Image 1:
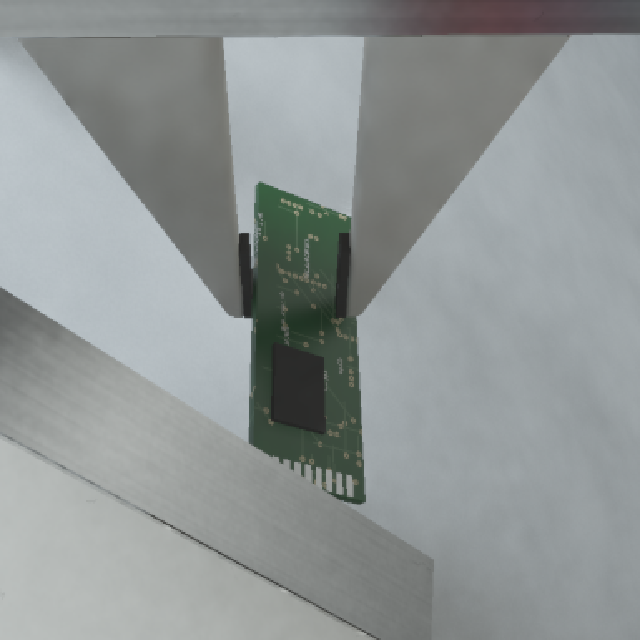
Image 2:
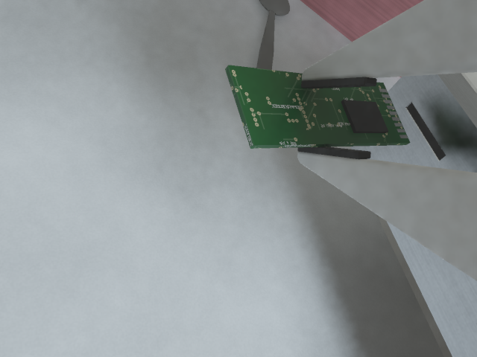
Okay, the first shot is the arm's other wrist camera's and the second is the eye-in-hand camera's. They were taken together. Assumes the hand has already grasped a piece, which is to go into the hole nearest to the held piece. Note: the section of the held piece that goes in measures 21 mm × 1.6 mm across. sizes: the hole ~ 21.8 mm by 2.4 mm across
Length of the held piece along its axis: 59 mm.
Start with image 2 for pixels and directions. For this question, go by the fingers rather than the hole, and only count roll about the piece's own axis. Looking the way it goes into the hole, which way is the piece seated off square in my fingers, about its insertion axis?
Counterclockwise

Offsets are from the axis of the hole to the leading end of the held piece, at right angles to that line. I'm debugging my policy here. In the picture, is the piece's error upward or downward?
Upward

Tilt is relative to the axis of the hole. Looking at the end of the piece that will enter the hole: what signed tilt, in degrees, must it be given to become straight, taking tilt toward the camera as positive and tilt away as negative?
8.6°

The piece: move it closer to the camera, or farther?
Closer

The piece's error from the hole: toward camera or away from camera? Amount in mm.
Away from camera, 5.5 mm.

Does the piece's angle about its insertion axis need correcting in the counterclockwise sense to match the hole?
Yes.

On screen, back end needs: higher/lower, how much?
Higher, 6.3°

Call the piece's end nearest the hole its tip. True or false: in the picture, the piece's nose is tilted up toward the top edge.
True
